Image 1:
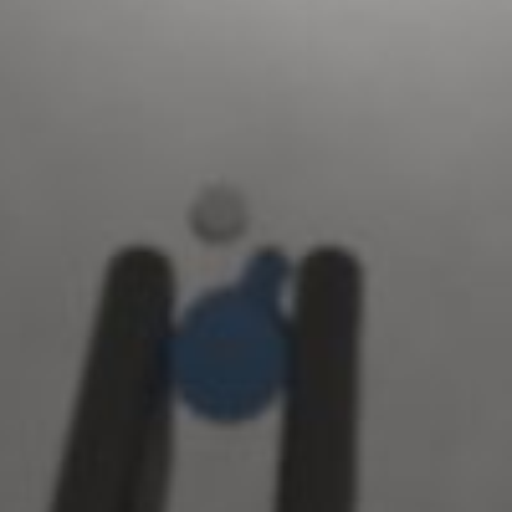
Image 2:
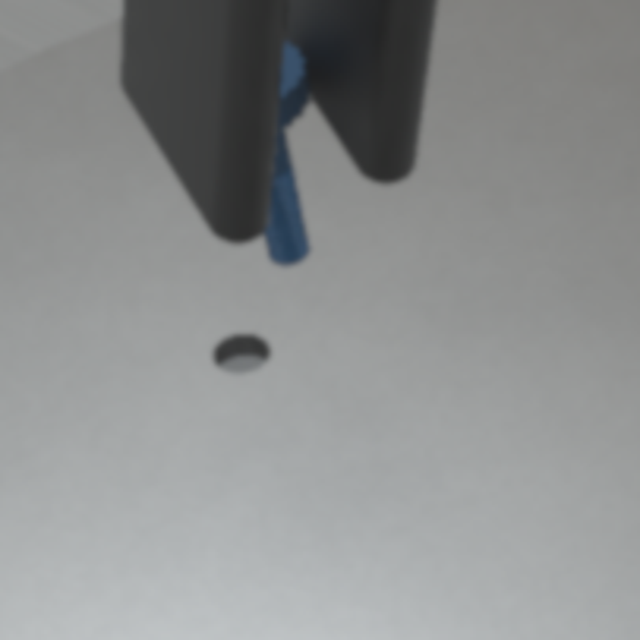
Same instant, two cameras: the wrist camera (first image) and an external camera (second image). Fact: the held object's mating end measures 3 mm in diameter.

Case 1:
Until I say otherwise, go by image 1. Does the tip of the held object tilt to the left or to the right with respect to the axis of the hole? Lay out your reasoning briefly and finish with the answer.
Tip at (269, 267)
10 mm back along its center line: (245, 321)
If it were straight, that would be at (260, 321)
The difference has a component of 14.3 px to the left
At about 16.49 px/mm, that's 14.3 / 16.49 = 0.9 mm
Its back end leans asin(0.9 / 10) = 5° that way, so its tip points to the right
Final answer: Right
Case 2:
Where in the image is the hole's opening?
(219, 214)
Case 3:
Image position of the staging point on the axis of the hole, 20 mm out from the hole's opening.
(192, 314)
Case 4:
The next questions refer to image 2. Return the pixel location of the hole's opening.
(241, 353)
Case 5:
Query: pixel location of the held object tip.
(289, 252)
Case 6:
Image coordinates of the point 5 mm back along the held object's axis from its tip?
(278, 199)
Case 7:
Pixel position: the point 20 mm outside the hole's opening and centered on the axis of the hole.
(216, 131)
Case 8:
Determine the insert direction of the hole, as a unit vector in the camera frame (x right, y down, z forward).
[0.06, 0.75, 0.66]
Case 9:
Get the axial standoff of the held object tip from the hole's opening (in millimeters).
8.2 mm
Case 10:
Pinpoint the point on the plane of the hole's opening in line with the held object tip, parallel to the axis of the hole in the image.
(298, 340)
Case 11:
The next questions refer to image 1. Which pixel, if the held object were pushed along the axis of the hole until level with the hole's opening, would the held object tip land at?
(276, 229)
